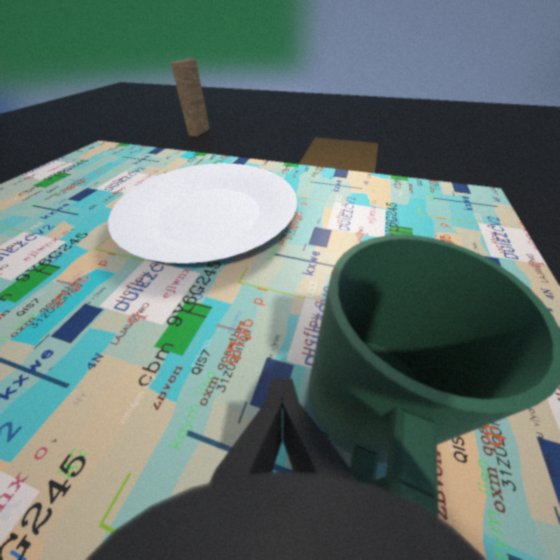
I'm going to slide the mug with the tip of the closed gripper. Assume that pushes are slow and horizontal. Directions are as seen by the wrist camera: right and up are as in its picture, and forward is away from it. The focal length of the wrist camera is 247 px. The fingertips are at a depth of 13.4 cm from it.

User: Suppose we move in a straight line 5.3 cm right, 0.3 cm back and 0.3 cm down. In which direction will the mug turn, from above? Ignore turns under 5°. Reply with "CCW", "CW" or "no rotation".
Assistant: CCW

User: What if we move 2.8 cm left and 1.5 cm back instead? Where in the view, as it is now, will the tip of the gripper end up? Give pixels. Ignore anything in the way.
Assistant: (224, 409)

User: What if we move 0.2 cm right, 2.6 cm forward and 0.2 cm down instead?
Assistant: (284, 379)

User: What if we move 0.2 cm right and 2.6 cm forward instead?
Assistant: (284, 376)

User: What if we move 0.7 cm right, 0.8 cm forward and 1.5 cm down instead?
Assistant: (293, 416)
